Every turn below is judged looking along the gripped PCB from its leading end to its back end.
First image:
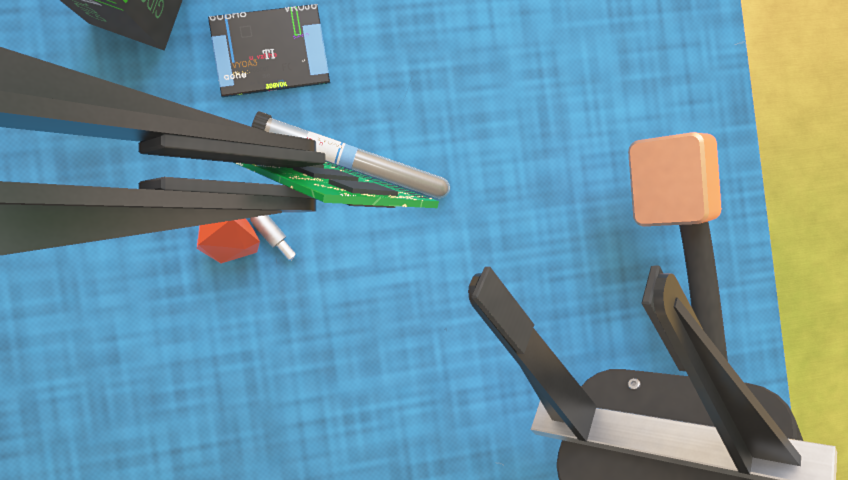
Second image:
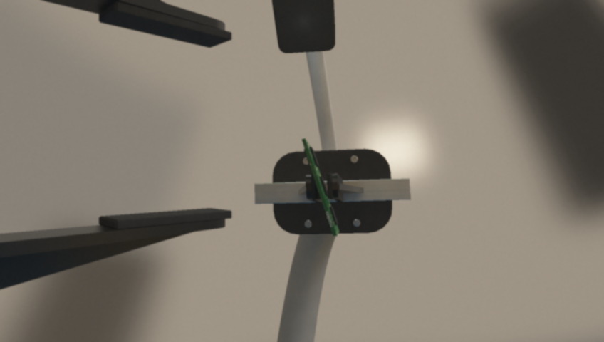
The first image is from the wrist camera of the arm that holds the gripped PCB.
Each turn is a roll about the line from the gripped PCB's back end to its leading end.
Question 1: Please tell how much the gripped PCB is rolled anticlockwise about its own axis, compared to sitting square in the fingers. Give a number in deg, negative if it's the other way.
+16
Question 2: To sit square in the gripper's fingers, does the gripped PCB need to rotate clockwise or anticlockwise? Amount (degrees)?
Clockwise, 16 degrees
